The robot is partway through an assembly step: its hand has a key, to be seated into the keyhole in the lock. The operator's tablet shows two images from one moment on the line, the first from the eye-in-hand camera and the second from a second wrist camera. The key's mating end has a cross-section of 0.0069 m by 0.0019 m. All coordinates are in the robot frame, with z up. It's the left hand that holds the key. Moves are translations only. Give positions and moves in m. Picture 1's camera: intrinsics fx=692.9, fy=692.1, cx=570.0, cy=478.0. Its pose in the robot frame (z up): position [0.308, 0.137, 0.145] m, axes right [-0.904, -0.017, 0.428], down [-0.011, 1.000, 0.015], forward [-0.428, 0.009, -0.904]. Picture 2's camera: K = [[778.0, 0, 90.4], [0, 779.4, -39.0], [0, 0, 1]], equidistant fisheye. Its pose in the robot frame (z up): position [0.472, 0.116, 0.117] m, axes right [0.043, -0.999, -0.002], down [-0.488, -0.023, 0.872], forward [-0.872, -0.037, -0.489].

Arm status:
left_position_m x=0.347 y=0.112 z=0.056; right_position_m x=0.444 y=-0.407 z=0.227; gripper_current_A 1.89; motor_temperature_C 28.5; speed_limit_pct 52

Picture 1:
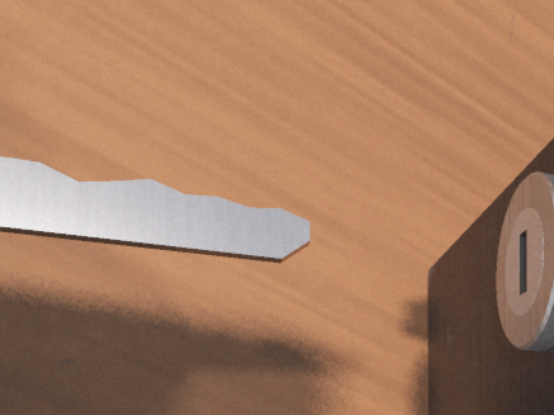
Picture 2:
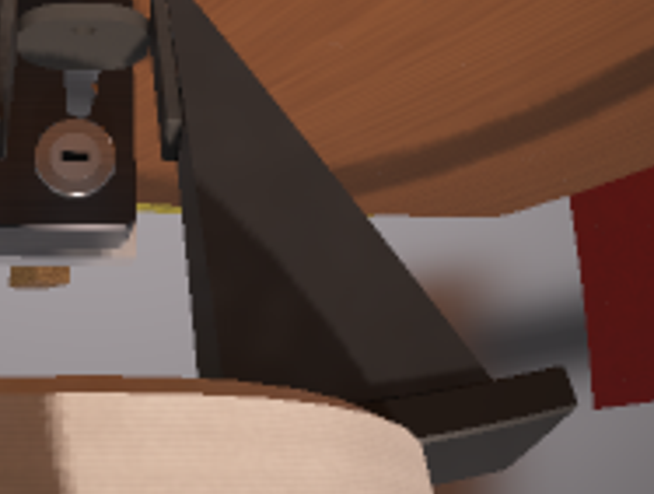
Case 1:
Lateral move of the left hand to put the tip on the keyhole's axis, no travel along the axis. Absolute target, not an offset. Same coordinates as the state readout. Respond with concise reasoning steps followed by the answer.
Now at x=0.347 y=0.112 z=0.056
Move by x=0.000 y=0.001 z=0.004
x: 0.347 + 0.000 = 0.347
y: 0.112 + 0.001 = 0.113
z: 0.056 + 0.004 = 0.060
Answer: x=0.347 y=0.113 z=0.060
